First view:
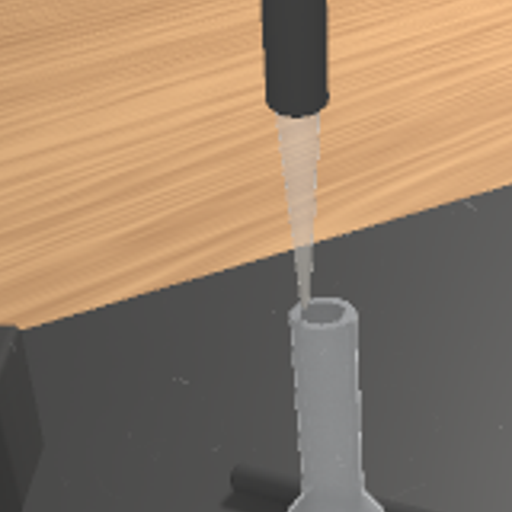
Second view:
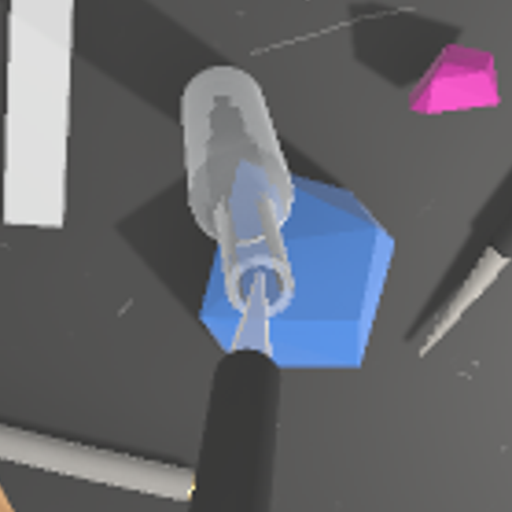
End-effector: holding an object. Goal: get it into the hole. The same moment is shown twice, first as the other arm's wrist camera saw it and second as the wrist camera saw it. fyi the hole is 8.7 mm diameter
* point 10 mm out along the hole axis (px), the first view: [320, 265]
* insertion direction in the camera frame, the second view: [0.01, -0.16, 0.99]
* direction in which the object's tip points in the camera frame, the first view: [0.01, 0.75, 0.66]
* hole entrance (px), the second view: [260, 287]
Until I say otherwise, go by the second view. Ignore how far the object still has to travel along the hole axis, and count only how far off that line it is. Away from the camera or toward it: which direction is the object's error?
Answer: Toward the camera.
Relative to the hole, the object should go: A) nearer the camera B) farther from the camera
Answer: B
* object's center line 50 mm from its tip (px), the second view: [243, 405]
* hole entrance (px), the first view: [322, 312]
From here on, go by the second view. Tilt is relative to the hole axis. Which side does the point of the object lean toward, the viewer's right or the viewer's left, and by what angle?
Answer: The viewer's right, 7°
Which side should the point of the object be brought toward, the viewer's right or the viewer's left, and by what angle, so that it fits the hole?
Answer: The viewer's left, 7°
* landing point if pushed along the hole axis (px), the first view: [305, 315]
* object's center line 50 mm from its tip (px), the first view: [295, 50]
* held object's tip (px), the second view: [260, 275]
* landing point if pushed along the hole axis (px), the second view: [259, 271]
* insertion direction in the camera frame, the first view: [0.04, 0.83, 0.56]
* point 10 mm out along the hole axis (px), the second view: [264, 308]
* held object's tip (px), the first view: [305, 306]
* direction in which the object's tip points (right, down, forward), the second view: [0.13, -0.18, 0.98]
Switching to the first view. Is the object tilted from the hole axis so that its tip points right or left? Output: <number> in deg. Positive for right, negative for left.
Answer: -1
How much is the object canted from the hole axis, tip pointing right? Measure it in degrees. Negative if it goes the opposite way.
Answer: -1
